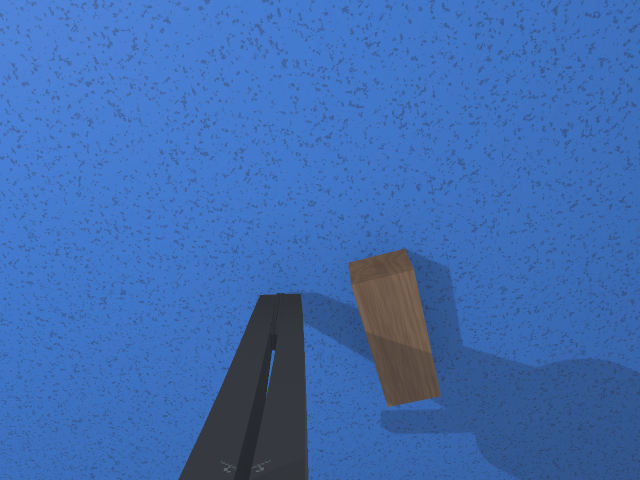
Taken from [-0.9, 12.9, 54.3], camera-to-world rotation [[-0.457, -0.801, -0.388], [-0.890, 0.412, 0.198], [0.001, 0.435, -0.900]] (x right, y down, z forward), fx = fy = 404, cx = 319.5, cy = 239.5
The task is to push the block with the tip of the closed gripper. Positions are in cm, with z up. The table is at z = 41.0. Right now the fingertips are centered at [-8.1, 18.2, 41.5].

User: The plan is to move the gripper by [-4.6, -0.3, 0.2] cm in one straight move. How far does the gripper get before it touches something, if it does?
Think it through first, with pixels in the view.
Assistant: Path of the gripper's tip: [281, 300] to [340, 381]
Height above the table: 0.5 cm to 0.7 cm
Nothing is in the way.
Answer: All the way

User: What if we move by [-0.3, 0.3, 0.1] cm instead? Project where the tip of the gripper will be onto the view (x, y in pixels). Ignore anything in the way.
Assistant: [278, 310]
